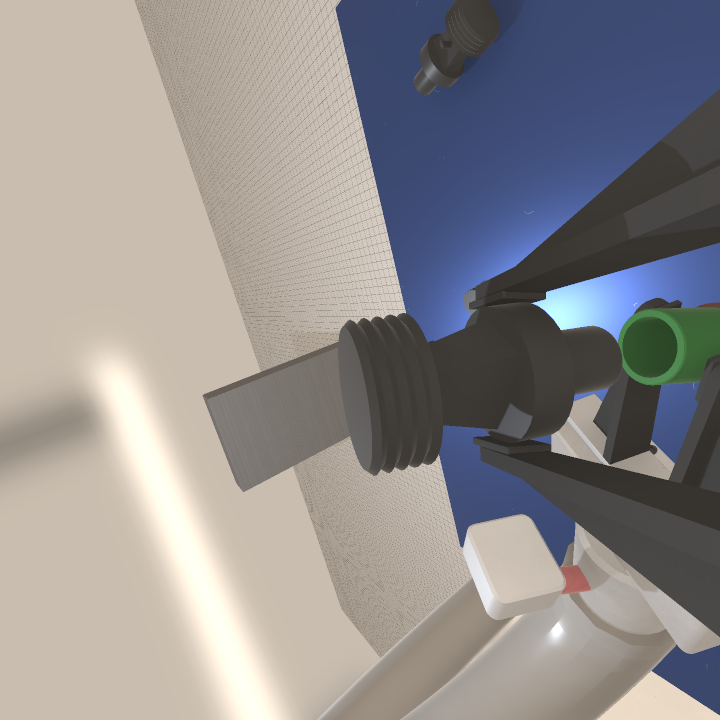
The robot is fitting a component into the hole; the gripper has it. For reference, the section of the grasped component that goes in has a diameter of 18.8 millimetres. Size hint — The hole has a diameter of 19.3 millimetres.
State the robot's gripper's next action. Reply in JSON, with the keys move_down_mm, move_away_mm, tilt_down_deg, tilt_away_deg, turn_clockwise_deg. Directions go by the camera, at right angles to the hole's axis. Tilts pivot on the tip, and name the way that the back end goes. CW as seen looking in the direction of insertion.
{"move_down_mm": -2.4, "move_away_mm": 5.1, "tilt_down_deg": -6, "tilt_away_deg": -1, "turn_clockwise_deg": 0}
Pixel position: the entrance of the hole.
(647, 347)
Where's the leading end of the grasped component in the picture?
(596, 357)
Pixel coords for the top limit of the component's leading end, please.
(592, 327)
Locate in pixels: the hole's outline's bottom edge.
(649, 377)
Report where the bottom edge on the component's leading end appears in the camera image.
(601, 387)
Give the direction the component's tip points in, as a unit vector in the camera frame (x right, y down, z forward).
[0.97, -0.14, 0.20]
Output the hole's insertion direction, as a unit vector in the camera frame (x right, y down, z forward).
[0.98, -0.04, 0.21]
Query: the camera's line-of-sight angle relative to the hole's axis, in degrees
43
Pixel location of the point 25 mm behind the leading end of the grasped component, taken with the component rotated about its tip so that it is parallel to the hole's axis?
(519, 361)
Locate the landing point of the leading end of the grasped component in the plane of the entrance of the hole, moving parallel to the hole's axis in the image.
(663, 354)
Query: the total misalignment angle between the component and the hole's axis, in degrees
6
